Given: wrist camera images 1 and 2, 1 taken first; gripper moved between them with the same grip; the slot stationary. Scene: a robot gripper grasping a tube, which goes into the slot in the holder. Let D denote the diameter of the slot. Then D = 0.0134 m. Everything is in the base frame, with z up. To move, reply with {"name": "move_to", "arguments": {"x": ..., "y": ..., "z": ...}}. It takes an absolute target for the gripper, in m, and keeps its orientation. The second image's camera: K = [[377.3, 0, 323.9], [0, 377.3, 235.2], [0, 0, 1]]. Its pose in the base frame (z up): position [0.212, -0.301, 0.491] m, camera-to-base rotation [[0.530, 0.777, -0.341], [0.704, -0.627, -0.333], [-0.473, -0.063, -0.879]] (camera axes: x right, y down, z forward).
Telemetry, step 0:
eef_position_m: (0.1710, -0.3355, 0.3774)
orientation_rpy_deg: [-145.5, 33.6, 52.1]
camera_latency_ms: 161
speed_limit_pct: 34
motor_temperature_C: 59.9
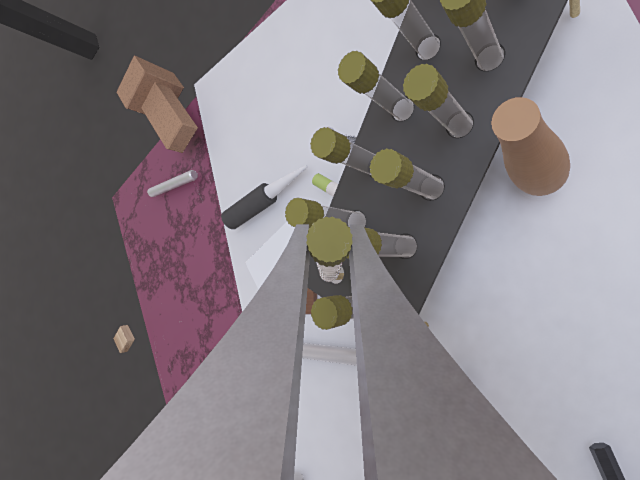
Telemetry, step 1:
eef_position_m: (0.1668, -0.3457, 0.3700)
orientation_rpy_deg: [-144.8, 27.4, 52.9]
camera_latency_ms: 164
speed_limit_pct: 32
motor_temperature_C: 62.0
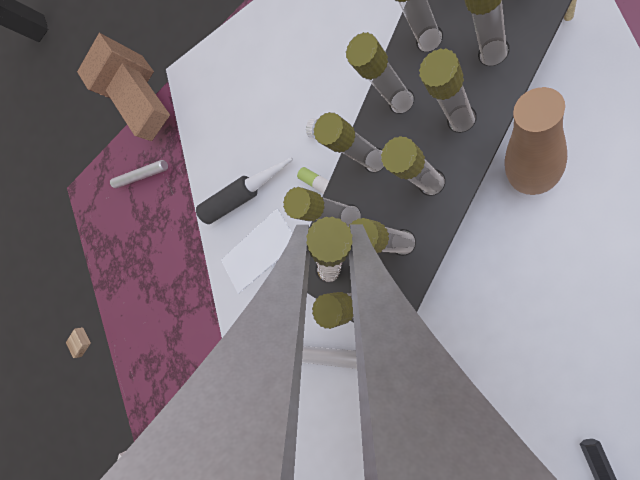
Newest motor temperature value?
62.0 C
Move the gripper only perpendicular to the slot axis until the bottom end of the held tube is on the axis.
{"name": "move_to", "arguments": {"x": 0.1634, "y": -0.3489, "z": 0.3700}}
